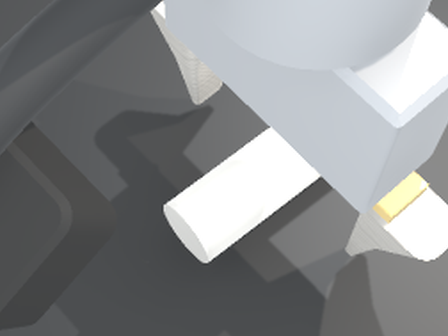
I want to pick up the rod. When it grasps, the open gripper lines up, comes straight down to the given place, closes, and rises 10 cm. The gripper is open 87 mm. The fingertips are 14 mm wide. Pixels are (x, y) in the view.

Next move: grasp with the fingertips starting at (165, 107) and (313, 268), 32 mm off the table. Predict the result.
The fingers miss it, and close on air.
